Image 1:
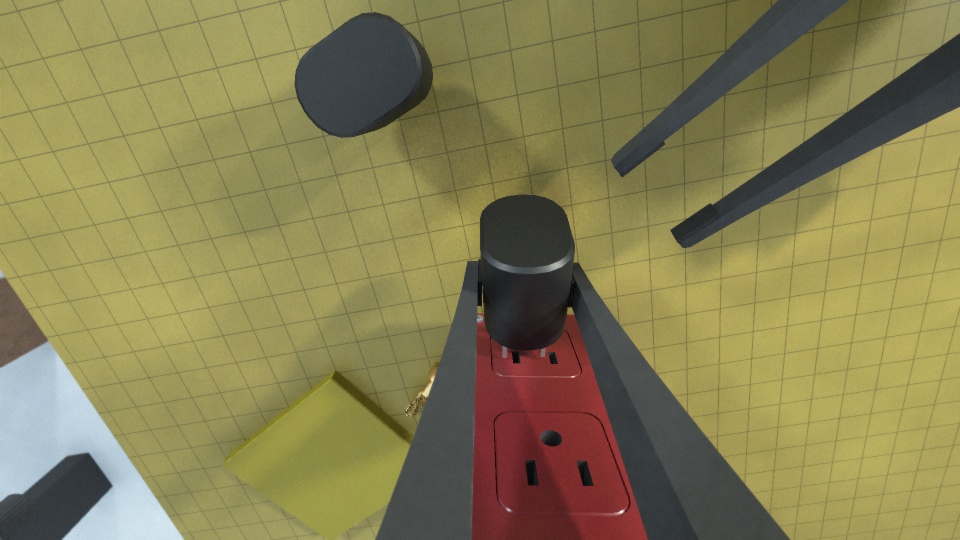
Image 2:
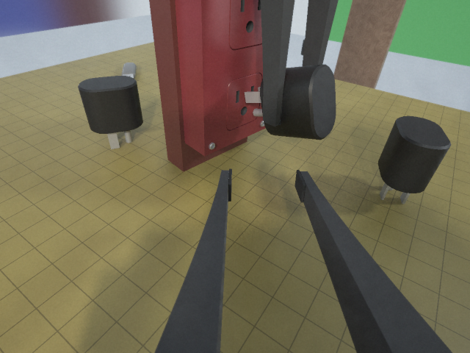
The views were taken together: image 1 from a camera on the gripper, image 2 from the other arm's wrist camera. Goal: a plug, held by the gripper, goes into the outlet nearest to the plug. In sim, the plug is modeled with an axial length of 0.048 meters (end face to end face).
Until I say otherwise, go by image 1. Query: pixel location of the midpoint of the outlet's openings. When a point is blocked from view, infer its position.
(532, 349)
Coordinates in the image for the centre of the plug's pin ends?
(521, 339)
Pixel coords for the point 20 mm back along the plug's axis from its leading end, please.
(523, 298)
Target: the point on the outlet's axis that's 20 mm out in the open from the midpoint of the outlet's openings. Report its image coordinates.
(536, 298)
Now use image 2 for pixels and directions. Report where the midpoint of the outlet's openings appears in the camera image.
(244, 102)
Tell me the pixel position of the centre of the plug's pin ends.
(253, 103)
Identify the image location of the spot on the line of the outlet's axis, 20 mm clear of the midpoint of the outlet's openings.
(268, 113)
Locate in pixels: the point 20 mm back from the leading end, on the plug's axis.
(279, 103)
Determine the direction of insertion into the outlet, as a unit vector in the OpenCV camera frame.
[-0.69, -0.47, 0.55]
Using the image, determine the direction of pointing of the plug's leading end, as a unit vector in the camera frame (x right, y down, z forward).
[-0.71, -0.18, 0.68]
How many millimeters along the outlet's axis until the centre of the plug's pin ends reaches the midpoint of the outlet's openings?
4.0 mm
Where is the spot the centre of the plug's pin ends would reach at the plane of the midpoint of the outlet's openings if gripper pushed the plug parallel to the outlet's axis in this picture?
(248, 101)
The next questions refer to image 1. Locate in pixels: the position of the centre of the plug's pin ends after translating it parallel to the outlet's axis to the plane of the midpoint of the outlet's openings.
(521, 348)
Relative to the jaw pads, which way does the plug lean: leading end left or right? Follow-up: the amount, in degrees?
3.2 deg right
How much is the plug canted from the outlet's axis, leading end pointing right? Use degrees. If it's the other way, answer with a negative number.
+0.8
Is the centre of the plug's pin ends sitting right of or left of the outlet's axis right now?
Left
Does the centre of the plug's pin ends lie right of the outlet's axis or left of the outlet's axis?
Left
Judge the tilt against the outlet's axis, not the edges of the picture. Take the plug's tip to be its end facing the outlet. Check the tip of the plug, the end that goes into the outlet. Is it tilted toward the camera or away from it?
Away from it
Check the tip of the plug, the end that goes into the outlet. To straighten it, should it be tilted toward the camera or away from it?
Toward the camera
